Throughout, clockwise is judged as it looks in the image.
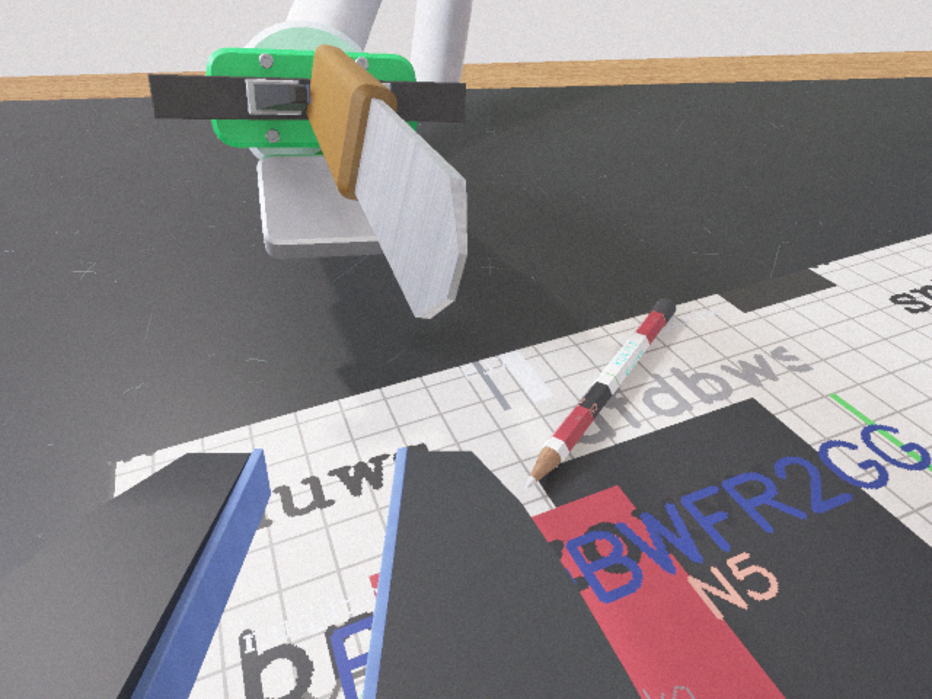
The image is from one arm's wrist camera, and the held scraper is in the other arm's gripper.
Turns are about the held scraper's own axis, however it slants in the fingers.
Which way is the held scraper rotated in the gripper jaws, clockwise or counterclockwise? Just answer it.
Clockwise

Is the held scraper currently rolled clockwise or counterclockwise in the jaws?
Clockwise
